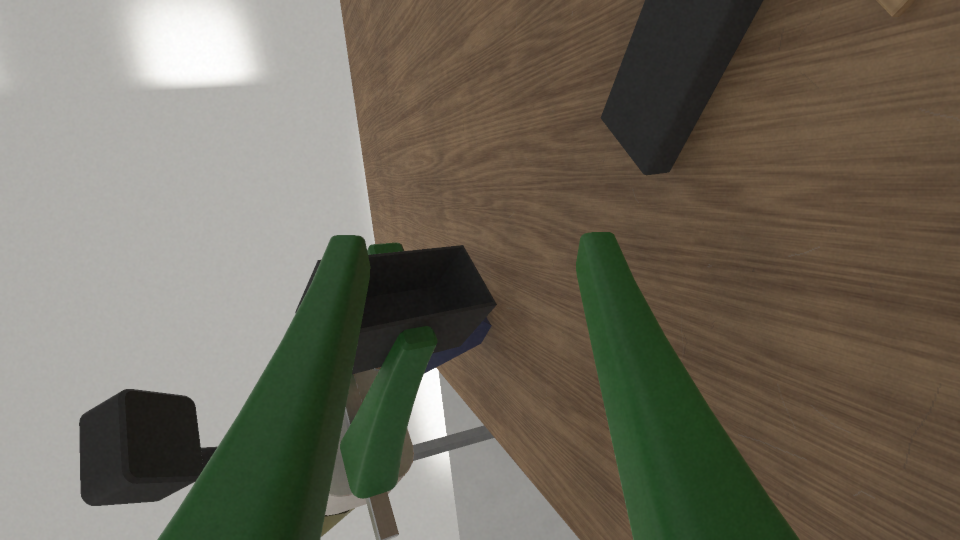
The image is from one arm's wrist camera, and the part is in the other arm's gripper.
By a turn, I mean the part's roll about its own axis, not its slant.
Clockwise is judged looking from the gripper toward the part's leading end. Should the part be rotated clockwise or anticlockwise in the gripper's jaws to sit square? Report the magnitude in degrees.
anticlockwise, 6.3°
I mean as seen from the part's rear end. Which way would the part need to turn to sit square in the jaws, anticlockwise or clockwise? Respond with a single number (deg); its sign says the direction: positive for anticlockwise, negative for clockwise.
6.3
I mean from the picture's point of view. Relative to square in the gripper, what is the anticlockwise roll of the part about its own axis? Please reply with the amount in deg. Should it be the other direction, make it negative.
6.3
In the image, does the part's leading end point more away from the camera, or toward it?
toward
